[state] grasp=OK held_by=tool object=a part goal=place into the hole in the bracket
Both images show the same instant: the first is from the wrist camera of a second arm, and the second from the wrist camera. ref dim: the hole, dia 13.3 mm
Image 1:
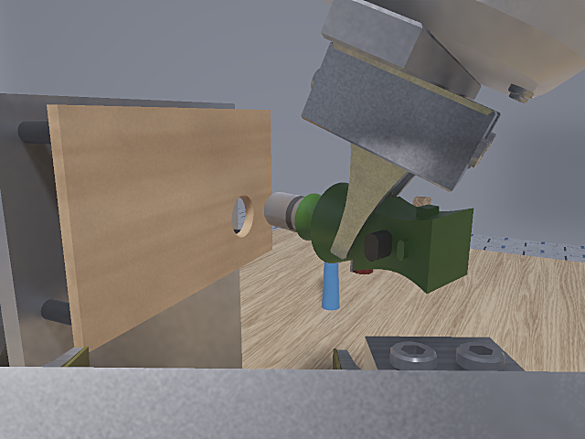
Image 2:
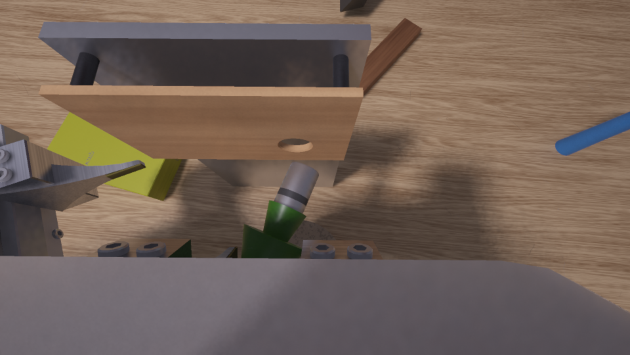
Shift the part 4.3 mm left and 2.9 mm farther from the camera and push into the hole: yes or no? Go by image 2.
No. Swing the part's tail end 22° right and 2° closer to the camera, pivoting on its tip. Then make that move, and guide it straight in.

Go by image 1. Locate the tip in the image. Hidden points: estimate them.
(276, 208)

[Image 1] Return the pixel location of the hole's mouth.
(243, 216)

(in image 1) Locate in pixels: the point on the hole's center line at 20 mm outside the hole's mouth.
(296, 221)

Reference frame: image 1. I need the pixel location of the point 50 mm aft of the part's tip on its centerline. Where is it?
(402, 238)

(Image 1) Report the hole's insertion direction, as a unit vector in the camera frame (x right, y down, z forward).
[-0.91, -0.09, 0.41]

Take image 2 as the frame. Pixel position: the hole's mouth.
(295, 145)

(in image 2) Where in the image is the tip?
(305, 168)

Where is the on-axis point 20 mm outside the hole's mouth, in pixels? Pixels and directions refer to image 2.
(293, 193)

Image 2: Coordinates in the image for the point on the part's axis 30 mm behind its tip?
(272, 242)

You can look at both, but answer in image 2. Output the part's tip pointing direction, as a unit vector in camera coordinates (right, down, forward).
[0.38, -0.89, 0.24]

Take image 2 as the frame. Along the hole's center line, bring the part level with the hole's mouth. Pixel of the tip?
(306, 143)

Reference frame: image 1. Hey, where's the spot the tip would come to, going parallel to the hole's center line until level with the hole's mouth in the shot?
(249, 206)
